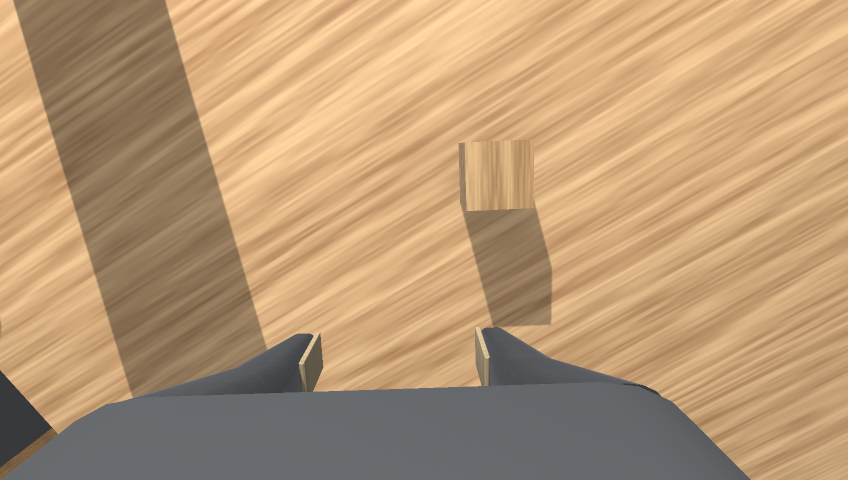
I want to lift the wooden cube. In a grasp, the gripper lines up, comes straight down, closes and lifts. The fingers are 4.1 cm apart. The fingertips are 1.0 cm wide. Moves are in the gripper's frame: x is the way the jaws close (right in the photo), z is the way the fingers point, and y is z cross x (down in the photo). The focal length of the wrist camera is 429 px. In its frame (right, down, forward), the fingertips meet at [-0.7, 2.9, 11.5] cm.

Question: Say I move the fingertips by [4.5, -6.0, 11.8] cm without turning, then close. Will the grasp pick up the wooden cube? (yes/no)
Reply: no

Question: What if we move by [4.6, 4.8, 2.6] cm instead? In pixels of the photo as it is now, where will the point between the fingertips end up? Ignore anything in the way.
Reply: [537, 435]

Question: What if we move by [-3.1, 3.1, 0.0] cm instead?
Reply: [293, 451]
